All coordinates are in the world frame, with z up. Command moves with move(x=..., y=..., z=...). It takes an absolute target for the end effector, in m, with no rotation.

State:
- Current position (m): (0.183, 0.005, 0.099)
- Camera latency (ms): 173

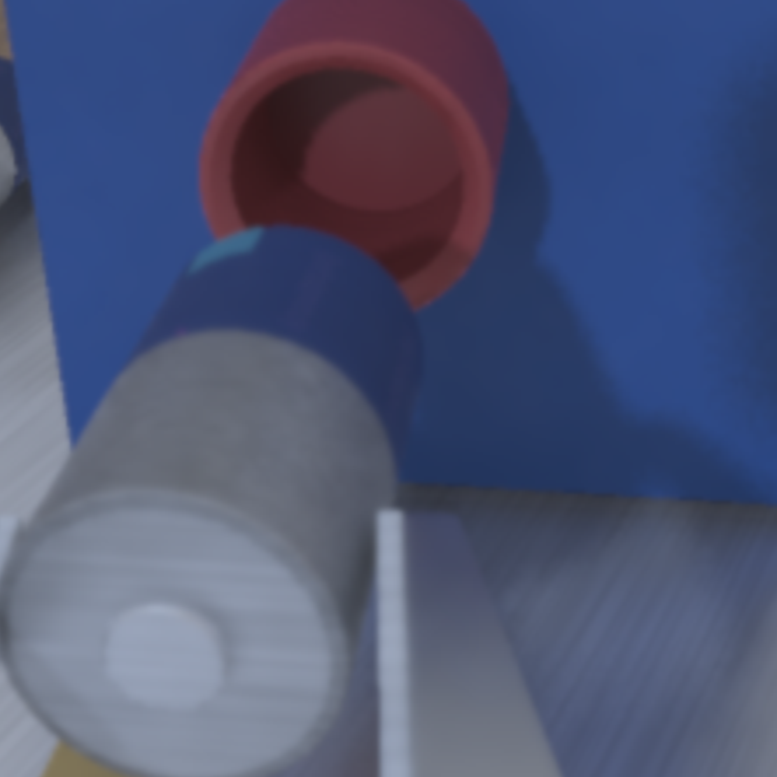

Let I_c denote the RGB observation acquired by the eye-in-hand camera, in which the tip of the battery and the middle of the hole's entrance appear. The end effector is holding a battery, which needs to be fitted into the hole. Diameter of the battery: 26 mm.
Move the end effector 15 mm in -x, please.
move(x=0.168, y=0.005, z=0.099)
